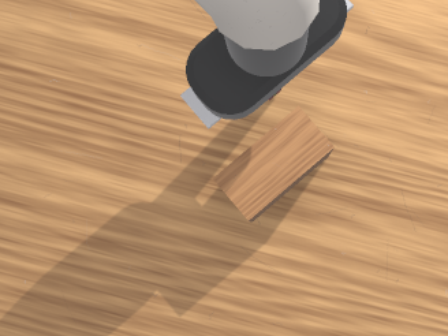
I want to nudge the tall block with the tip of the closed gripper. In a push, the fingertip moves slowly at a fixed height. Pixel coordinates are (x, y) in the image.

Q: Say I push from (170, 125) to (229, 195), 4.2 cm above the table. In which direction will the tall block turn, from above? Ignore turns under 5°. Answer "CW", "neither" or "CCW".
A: CCW
